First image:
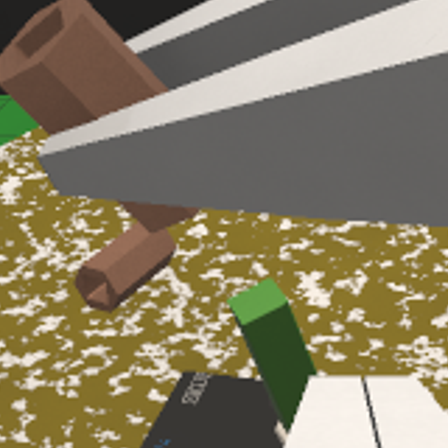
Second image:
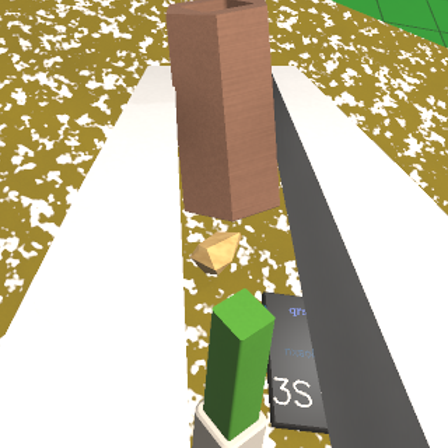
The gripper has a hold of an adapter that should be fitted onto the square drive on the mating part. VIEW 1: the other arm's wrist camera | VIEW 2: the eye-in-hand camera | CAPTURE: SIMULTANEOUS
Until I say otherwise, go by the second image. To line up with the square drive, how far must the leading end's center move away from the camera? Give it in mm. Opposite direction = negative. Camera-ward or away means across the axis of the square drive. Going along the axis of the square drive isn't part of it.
-1.0
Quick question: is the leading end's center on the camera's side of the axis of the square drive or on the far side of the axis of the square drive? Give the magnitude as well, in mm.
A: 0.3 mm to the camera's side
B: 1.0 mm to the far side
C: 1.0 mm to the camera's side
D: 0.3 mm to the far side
B
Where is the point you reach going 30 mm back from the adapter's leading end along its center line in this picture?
(218, 40)
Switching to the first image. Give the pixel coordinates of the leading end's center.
(185, 190)
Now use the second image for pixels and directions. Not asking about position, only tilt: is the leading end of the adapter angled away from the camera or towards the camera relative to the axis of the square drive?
towards
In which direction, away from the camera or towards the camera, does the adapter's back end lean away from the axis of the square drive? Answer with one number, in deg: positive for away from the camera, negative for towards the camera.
16
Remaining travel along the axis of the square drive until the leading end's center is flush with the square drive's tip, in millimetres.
29.4 mm
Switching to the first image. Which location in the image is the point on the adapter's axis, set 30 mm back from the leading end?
(65, 65)
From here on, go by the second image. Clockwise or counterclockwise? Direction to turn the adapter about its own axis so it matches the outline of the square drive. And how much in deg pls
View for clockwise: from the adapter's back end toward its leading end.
counterclockwise, 9°
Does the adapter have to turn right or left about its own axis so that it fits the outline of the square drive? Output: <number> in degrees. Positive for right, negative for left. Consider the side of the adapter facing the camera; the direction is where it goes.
9
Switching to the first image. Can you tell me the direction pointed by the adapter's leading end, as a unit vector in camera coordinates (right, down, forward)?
[0.60, 0.59, 0.54]
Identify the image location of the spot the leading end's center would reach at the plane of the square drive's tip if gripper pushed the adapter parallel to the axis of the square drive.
(242, 318)
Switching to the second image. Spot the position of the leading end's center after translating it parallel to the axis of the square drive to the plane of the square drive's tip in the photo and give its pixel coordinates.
(220, 305)
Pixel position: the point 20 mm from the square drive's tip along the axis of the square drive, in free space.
(252, 242)
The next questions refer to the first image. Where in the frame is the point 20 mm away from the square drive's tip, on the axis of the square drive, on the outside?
(220, 215)
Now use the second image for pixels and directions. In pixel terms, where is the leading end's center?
(231, 197)
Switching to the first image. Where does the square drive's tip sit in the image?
(257, 300)
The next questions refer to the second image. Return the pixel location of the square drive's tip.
(243, 313)
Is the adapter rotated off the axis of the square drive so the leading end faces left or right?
right
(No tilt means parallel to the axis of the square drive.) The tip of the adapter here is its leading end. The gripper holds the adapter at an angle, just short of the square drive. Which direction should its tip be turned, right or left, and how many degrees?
Left, 10 degrees
